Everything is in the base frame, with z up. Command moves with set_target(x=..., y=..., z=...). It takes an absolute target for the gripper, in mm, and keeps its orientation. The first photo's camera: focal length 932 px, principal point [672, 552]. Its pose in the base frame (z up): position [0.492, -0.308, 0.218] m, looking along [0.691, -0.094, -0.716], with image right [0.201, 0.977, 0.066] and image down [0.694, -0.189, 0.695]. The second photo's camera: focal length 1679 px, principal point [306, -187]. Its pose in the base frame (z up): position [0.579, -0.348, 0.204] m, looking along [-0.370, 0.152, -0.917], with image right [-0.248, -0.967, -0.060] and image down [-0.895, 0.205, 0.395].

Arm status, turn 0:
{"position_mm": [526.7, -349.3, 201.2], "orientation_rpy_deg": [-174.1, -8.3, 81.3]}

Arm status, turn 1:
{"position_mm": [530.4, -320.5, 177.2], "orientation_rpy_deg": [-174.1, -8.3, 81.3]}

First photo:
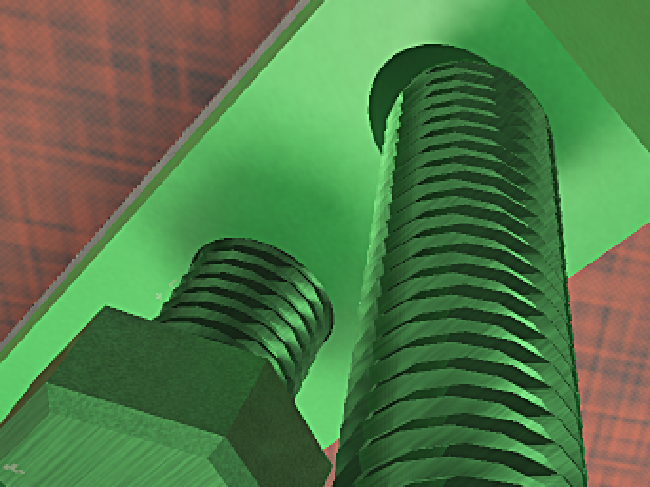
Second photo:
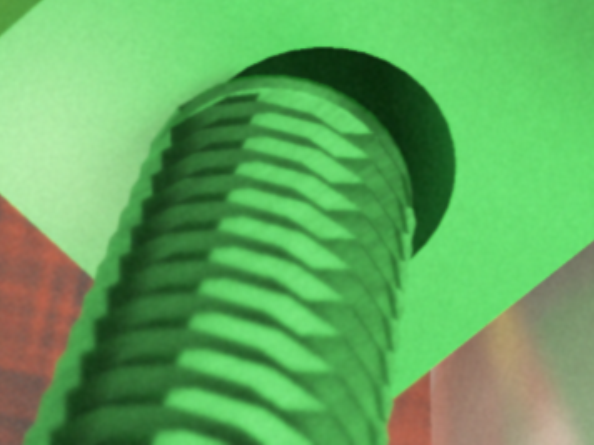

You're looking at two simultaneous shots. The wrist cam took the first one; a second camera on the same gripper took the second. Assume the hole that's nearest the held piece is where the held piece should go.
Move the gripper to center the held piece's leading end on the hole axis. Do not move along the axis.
set_target(x=529.9, y=-322.8, z=176.9)
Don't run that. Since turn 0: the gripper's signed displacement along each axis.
[3.7, 28.8, -24.0]
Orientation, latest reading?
[-174.1, -8.3, 81.3]
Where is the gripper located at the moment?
[530.4, -320.5, 177.2]
